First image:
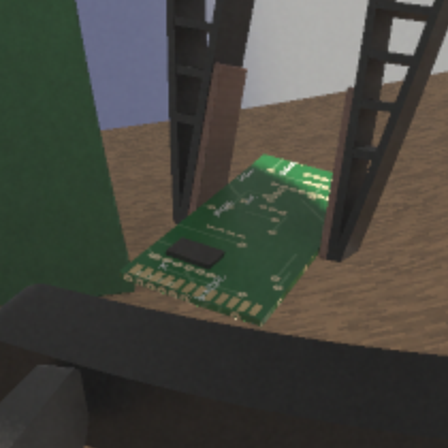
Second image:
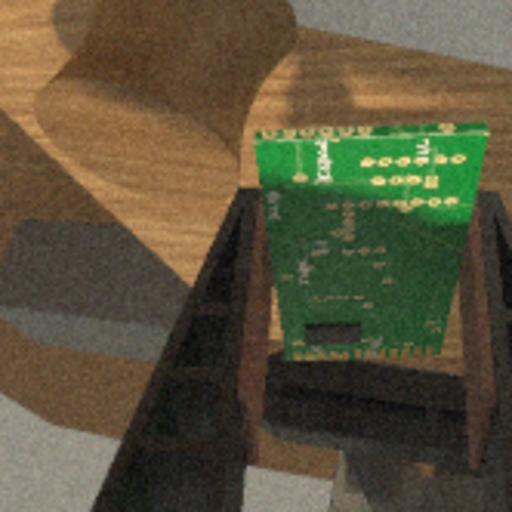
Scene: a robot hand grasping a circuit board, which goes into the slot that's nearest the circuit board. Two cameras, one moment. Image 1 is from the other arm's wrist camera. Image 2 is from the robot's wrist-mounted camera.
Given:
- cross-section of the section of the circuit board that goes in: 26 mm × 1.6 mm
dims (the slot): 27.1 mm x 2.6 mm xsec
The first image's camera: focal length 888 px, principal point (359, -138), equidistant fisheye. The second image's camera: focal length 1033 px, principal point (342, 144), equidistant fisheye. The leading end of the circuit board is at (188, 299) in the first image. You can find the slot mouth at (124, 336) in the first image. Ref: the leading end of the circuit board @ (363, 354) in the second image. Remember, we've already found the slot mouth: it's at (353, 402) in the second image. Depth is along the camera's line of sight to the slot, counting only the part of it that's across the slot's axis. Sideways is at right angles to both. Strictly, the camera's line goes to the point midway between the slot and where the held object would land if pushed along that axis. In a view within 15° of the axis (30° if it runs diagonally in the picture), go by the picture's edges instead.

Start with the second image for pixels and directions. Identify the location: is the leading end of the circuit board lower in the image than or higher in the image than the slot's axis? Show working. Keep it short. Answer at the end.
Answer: Leading end at (363, 354), slot at (353, 402)
Gap along the axis ≈ 18.7 mm
Pushed straight in, it lands at (357, 378)
Its miss has a component of 23.9 px up in the image
Scale that way ≈ 5.23 px/mm
Offset = 23.9 / 5.23 = 4.6 mm
So: higher
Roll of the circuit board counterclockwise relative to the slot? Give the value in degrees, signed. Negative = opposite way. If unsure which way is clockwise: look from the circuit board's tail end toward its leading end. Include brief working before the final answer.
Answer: Across its leading end, its midline runs from (286, 357) to (439, 350)
Matched to the slot, that would run from (287, 343) to (439, 364)
So it's rolled about 12° counterclockwise
So: +12
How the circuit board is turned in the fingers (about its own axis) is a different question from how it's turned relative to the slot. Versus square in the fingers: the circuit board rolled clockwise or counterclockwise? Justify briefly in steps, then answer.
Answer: Across its leading end, its midline runs from (286, 357) to (439, 350)
Square in the fingers, that would run from (286, 352) to (440, 355)
So it's rolled about 4° counterclockwise
So: counterclockwise
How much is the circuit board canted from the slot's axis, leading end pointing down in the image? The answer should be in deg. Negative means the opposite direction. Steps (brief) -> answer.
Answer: Leading end at (363, 354)
50 mm back along its center line: (368, 212)
If it were straight, that would be at (385, 257)
The difference has a component of 45.6 px up in the image
At about 7.51 px/mm, that's 45.6 / 7.51 = 6.1 mm
Its tail end leans asin(6.1 / 50) = 7° that way, so its leading end points down in the image
So: +7
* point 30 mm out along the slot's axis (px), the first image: (214, 243)
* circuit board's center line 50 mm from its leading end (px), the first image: (289, 198)
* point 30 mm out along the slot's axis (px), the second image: (362, 365)
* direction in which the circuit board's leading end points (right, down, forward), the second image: [0.00, 0.54, 0.84]
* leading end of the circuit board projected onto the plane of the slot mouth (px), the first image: (130, 361)
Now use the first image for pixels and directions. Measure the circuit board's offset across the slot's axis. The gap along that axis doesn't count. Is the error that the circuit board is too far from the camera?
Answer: Yes
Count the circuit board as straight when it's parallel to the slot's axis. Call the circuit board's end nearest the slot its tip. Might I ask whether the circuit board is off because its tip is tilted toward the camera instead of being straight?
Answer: Yes
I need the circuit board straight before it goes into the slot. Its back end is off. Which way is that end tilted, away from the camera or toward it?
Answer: Away from the camera.
